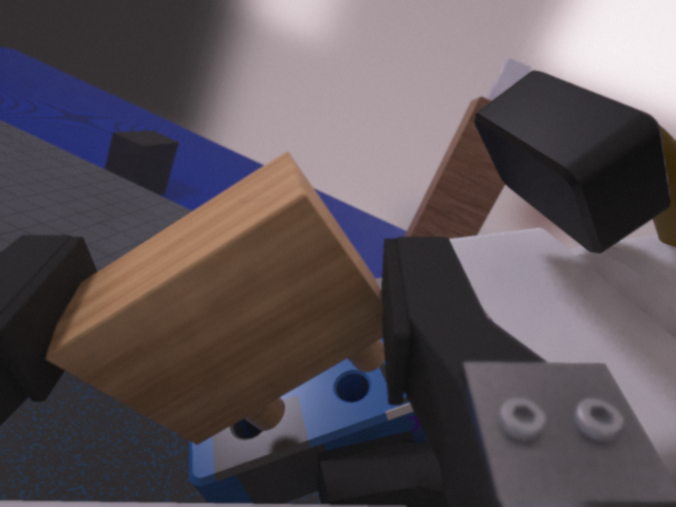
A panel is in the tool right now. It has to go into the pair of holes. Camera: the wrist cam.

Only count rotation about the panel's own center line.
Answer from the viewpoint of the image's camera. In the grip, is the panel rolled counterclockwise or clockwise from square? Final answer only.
counterclockwise

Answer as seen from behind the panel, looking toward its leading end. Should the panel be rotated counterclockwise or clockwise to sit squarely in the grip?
clockwise

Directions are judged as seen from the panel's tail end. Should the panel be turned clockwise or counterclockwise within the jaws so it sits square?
clockwise

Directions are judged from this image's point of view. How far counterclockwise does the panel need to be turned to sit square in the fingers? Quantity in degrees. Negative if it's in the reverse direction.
-18

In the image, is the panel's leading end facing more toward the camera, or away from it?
away
